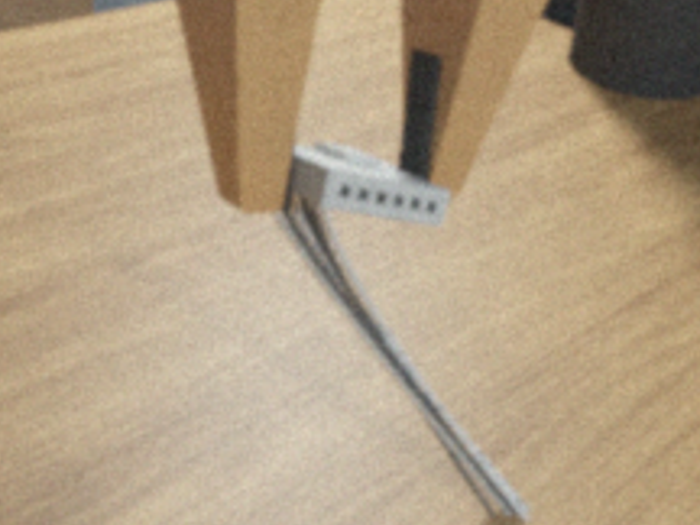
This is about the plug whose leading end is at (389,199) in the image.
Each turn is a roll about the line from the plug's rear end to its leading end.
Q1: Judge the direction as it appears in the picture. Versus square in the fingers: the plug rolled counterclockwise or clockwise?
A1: Clockwise
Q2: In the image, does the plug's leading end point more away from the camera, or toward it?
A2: Toward
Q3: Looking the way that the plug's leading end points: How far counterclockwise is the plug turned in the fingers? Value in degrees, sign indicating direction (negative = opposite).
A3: 12
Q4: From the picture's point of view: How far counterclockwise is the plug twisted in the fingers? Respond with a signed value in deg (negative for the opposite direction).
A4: -12
